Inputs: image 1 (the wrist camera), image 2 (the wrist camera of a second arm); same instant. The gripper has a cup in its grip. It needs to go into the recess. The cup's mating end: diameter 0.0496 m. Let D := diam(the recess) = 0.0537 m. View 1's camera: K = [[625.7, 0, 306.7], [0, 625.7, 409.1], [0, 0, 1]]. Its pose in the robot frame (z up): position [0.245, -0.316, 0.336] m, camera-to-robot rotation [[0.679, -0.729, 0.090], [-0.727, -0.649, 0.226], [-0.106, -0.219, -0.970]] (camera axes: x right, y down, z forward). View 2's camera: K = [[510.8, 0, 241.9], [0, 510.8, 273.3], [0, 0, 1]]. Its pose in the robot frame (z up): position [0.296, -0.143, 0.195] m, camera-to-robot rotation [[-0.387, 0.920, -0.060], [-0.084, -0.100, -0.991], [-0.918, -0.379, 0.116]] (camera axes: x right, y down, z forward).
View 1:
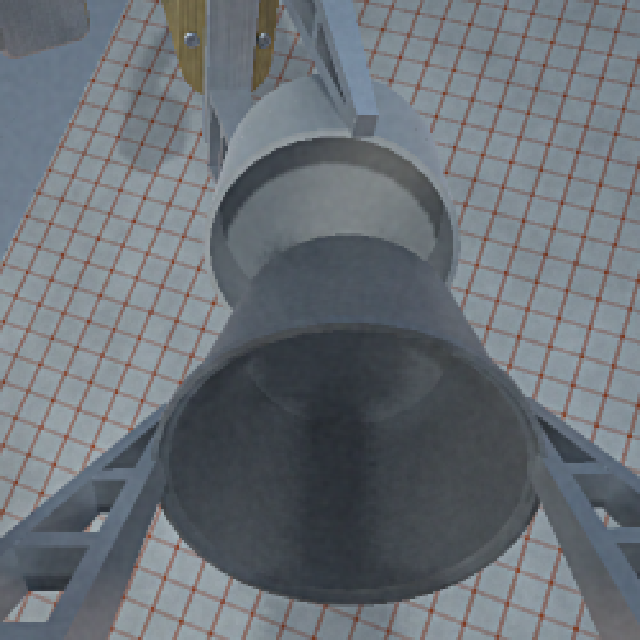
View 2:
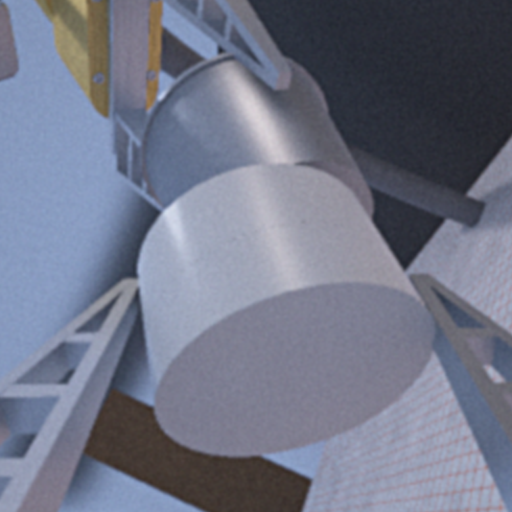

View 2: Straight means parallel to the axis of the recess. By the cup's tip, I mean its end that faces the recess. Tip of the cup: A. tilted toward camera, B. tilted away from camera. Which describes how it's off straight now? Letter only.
B
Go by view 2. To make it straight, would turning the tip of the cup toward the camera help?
Yes
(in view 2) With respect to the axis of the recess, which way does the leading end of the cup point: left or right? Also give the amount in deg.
right, 5°
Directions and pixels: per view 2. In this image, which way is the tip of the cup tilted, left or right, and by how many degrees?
Right, 5 degrees
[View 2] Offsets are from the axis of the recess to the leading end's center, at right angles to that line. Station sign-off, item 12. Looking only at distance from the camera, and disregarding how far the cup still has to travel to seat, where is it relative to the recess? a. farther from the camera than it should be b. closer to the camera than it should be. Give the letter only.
a
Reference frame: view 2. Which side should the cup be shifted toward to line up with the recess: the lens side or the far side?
the lens side
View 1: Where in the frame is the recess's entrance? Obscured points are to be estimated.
[330, 260]
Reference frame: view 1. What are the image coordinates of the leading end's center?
[345, 340]
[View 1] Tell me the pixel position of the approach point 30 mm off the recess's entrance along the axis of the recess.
[330, 343]
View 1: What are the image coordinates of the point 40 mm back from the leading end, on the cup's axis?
[345, 464]
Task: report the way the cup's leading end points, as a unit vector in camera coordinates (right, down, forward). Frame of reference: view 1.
[0.05, -0.62, 0.78]
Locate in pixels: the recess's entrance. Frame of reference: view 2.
[256, 263]
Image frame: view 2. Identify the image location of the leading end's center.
[289, 239]
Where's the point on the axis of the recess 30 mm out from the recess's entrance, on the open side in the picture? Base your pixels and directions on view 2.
[230, 192]
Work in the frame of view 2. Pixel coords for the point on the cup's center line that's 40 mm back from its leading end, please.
[242, 158]
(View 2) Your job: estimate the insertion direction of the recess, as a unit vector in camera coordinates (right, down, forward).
[0.22, 0.69, -0.69]
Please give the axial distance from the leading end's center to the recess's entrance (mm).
12 mm
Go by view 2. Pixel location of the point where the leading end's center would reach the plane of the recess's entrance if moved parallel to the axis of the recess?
[303, 270]
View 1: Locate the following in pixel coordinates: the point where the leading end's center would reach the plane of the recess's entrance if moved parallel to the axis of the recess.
[344, 308]
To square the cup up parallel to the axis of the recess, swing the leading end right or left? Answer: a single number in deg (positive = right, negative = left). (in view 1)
-1
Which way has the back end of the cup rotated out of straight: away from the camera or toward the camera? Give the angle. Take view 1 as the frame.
Toward the camera, 6°
